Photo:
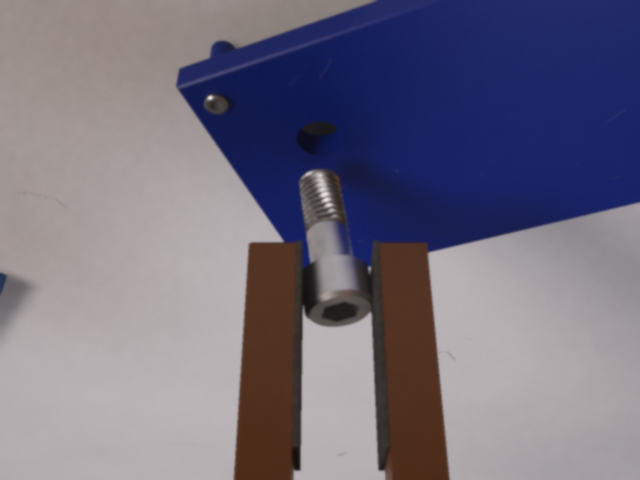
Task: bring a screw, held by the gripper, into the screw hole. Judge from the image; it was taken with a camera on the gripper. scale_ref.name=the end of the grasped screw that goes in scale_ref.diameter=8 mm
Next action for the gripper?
Tilt the screw's tail end 7.5° left and 5.0° to the near side, pivoting on its tip. Move the screw 5.3 mm to the near side. Then push it straight in.
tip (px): [318, 180]
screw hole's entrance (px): [319, 138]
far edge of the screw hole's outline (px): [319, 155]
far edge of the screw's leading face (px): [318, 193]
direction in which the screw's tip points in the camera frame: [-0.13, -0.82, 0.56]
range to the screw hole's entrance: 14.8 cm
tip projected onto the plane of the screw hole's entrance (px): [319, 158]
